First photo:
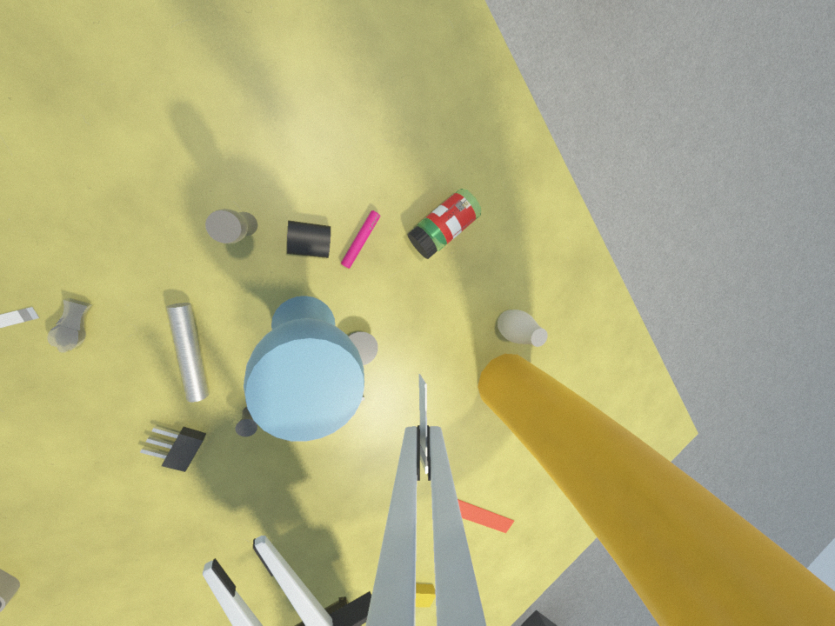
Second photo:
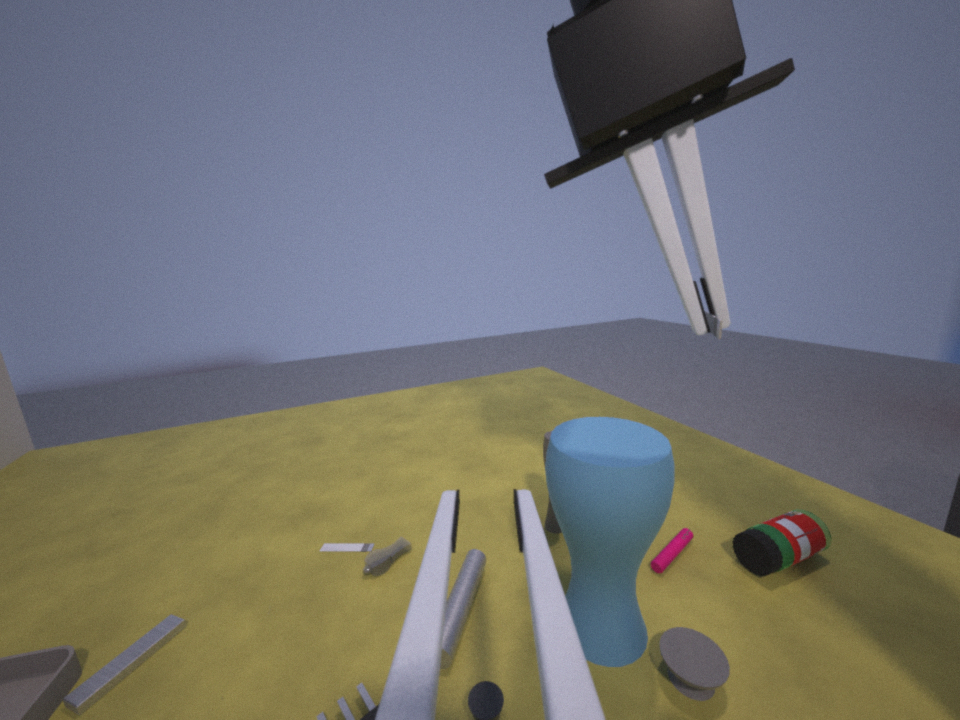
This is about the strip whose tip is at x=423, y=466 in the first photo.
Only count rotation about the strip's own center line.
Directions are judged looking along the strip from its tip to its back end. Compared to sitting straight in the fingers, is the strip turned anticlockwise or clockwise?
clockwise
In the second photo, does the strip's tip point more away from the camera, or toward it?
toward
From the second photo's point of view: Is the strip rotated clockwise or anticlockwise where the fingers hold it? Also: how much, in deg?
clockwise, 16.7°
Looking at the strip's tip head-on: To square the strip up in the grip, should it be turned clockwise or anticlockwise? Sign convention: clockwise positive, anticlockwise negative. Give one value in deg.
-16.7
